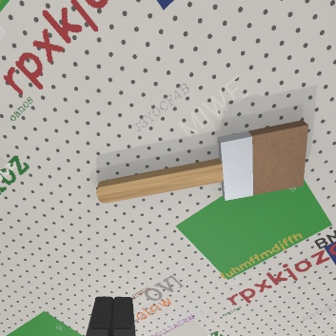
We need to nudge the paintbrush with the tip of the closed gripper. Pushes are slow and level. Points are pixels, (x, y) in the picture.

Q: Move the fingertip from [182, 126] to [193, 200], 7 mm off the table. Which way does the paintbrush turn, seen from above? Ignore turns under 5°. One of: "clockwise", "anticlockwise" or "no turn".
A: anticlockwise
